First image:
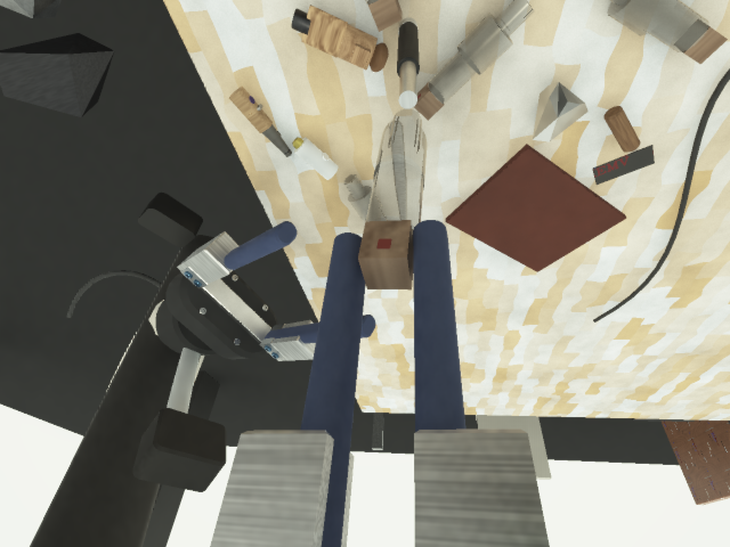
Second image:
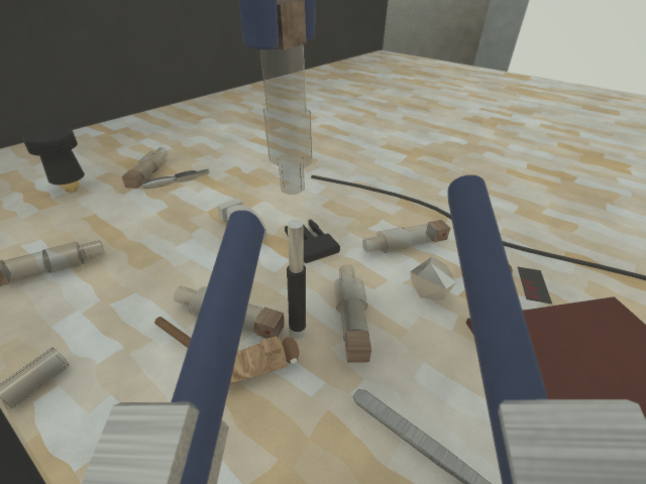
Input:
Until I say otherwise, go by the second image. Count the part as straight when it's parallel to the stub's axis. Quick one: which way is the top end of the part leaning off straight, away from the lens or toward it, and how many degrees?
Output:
Toward the lens, 3°

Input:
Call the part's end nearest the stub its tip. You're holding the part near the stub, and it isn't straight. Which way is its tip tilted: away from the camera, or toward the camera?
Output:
away

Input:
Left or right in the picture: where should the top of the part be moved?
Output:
Right

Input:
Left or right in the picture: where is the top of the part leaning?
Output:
Left

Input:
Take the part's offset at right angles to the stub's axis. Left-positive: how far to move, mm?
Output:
-0.9 mm
